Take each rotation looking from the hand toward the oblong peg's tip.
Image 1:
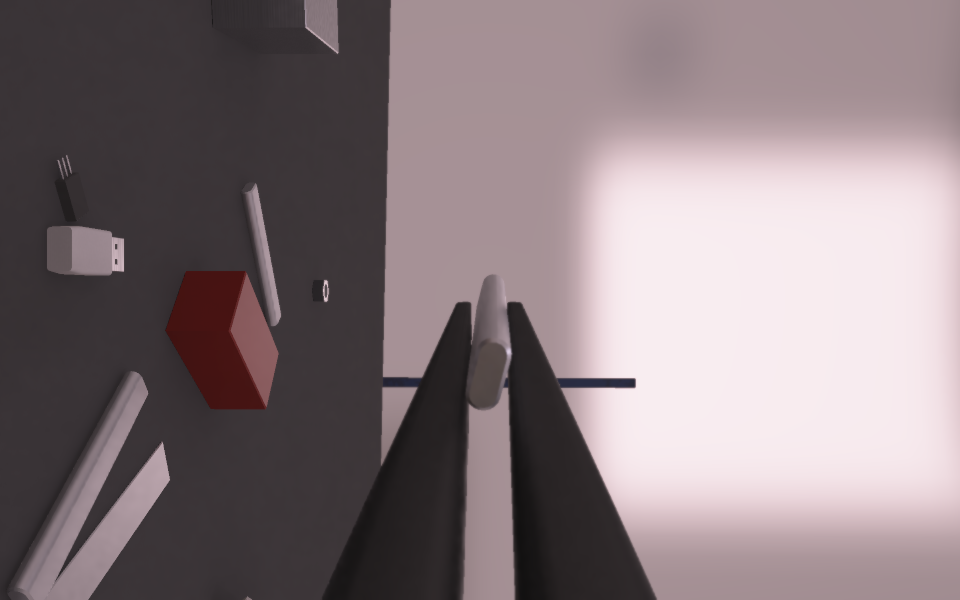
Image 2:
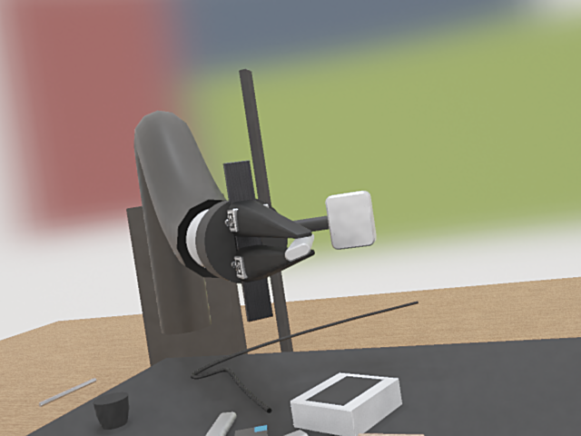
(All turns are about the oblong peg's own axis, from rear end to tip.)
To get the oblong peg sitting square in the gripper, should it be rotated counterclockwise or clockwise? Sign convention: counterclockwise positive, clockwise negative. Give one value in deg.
14.3
